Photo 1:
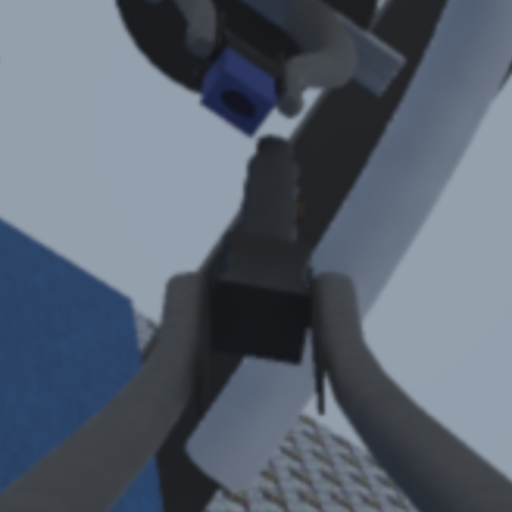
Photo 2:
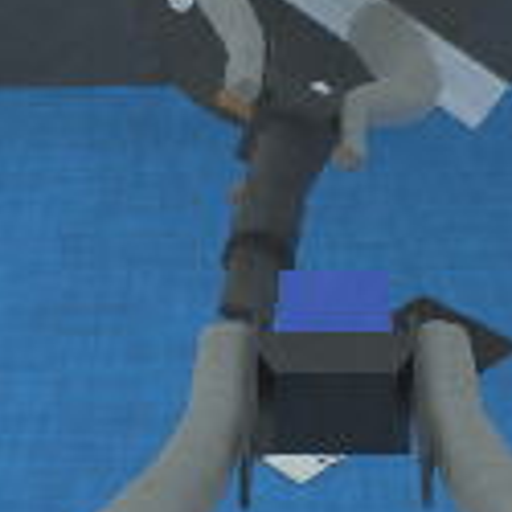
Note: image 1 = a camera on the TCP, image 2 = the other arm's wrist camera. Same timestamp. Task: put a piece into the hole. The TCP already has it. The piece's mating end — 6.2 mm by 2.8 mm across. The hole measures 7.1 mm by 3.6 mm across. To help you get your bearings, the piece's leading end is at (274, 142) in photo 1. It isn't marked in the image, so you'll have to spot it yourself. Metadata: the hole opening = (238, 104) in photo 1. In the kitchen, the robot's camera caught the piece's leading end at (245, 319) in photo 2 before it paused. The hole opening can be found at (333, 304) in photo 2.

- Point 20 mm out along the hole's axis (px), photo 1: (236, 139)
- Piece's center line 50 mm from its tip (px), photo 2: (280, 169)
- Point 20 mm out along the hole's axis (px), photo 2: (332, 236)
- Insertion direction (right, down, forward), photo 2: [0.00, 0.29, -0.96]
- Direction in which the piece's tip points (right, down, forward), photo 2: [-0.05, 0.29, -0.96]
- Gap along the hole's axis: 0 mm
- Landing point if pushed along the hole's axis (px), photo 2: (244, 321)
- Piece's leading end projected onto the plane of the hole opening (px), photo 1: (274, 142)
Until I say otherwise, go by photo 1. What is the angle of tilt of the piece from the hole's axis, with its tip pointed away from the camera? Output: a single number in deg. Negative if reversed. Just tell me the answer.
1.6
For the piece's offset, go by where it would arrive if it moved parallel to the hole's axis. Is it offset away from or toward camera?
Away
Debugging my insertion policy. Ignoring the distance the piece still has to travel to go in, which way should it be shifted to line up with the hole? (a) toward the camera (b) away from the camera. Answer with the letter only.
a
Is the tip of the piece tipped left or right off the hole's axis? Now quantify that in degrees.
Right, 2.3°
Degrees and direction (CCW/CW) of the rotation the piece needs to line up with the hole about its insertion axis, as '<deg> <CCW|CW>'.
25.8 CW
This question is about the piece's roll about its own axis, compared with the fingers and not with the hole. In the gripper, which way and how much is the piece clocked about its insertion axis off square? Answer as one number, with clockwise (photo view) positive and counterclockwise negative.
9.7°
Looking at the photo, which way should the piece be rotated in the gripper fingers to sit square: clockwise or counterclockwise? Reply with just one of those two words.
counterclockwise
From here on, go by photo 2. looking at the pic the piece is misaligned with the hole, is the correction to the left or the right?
to the right
